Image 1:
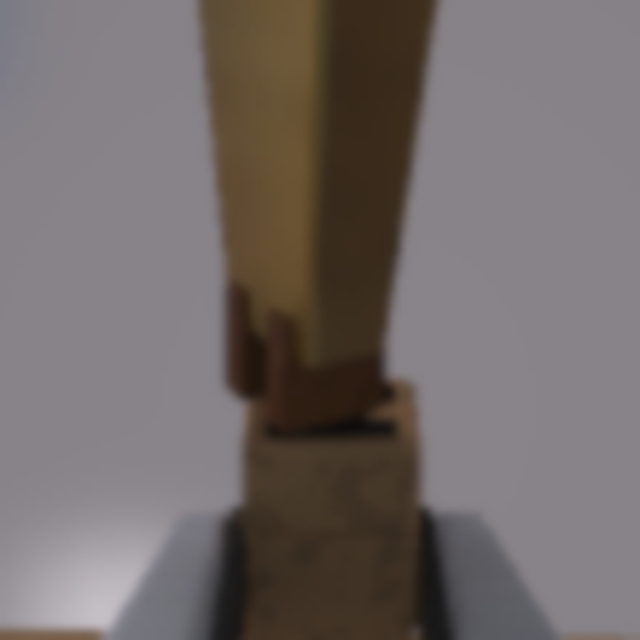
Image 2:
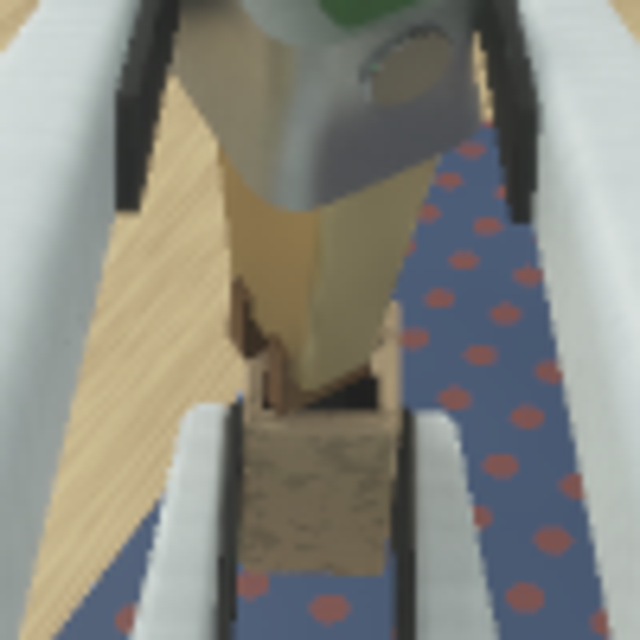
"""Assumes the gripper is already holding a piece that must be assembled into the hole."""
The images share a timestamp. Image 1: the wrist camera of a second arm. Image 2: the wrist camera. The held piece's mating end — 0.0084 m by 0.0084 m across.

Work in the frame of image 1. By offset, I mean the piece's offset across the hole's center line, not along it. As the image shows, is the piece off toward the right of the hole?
No
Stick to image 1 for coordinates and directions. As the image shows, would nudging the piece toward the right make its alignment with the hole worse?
No
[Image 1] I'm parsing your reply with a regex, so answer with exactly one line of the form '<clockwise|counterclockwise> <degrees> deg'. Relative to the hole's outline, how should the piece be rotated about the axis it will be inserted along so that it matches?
clockwise 31.5 deg
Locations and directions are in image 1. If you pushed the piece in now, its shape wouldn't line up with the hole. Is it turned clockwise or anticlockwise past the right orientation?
It's turned anticlockwise past it.
